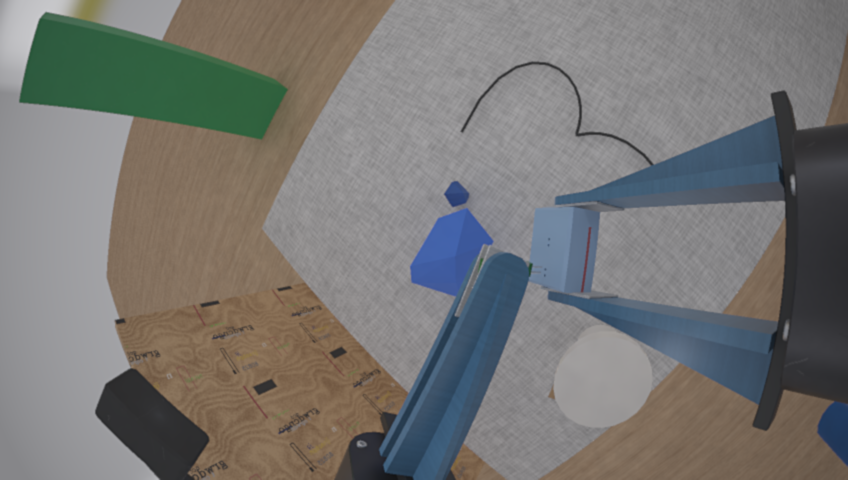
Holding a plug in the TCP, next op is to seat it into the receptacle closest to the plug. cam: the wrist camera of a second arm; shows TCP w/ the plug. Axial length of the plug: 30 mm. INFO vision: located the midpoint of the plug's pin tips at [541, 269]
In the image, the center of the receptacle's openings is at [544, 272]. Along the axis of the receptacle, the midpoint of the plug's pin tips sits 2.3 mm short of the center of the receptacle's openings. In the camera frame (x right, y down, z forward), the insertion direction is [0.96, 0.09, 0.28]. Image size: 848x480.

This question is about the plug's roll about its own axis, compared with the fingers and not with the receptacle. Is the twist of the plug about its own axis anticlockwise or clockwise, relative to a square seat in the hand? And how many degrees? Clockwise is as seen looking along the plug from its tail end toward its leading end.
Can't tell exactly from this view: somewhere between 29° clockwise and 21° anticlockwise. A closer look or another angle would help.

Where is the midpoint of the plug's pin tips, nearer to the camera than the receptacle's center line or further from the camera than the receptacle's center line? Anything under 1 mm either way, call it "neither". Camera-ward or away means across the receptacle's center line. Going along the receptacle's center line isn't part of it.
neither

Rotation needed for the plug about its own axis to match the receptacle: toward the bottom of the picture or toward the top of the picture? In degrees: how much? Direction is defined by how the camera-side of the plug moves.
Unclear from this view: probably between 37° up and 13° down. I'd look again from closer, or from another side.

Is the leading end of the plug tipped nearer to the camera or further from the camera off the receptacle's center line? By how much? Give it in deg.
Further, 1°
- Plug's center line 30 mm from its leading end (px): [481, 266]
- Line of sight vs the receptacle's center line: 53°
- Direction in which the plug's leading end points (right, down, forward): [0.95, 0.08, 0.30]
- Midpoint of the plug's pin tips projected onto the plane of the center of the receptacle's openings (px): [545, 270]
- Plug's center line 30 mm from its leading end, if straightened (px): [480, 266]
